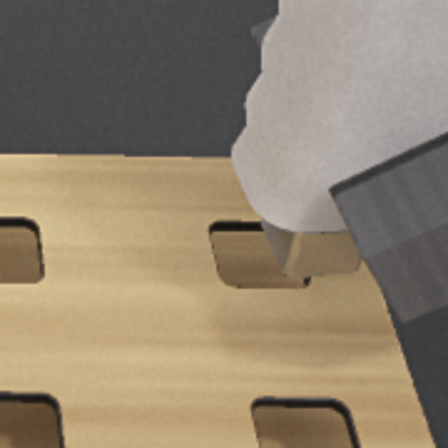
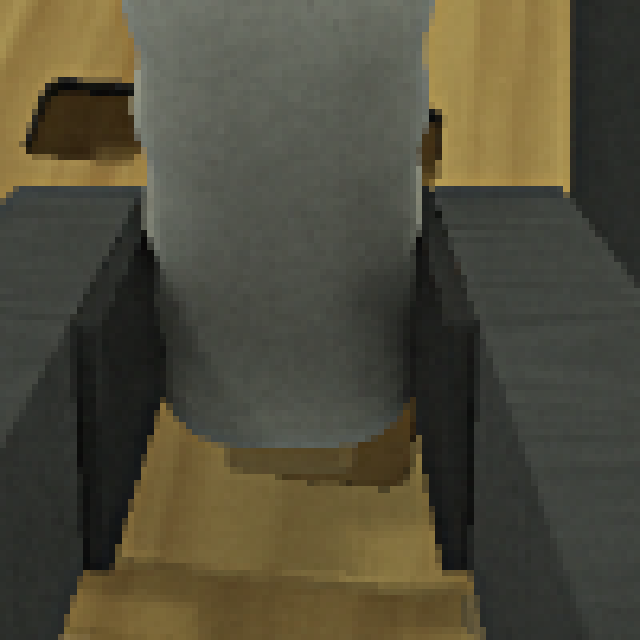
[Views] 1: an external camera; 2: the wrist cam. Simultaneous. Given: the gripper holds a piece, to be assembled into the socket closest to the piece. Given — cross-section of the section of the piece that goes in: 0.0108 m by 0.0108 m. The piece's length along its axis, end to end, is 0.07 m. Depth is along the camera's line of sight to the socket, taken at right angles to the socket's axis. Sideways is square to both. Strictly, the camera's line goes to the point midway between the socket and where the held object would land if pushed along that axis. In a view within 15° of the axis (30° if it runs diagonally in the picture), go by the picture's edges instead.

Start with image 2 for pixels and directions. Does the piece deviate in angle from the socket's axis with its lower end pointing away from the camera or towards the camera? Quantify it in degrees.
0.0 degrees

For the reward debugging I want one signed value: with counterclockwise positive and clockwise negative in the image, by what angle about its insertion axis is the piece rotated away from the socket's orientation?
6.6°

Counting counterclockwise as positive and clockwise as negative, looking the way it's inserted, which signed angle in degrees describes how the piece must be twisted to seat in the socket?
-6.6°

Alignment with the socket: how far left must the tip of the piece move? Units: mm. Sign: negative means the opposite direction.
-4.5

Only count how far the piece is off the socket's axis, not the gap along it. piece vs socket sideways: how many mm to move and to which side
4.5 mm, right

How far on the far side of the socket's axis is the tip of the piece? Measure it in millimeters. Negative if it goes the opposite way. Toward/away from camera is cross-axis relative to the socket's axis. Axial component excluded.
-4.3

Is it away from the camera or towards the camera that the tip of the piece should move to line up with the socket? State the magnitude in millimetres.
Away, 4.3 mm
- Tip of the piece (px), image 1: (308, 247)
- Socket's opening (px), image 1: (258, 254)
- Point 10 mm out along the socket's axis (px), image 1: (274, 205)
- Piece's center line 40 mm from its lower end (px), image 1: (391, 19)
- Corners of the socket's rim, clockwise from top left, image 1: (207, 221), (292, 223), (311, 288), (223, 286)
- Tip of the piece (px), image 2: (290, 423)
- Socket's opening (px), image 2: (342, 425)
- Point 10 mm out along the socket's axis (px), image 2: (344, 354)
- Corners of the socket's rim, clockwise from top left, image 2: (283, 365), (417, 377), (406, 487), (264, 474)
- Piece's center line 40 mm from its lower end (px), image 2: (282, 60)
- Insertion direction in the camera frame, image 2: [0.00, 0.74, 0.68]
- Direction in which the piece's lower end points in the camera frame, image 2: [0.00, 0.74, 0.68]
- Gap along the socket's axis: 6.0 mm
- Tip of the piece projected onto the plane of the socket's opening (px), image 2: (291, 463)
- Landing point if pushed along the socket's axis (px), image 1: (298, 276)

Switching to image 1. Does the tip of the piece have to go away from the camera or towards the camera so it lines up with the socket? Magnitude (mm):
Away, 1.6 mm

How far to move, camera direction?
1.6 mm away from the camera.

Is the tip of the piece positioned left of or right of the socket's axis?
Right

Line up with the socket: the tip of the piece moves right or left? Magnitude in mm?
Left, 6.0 mm
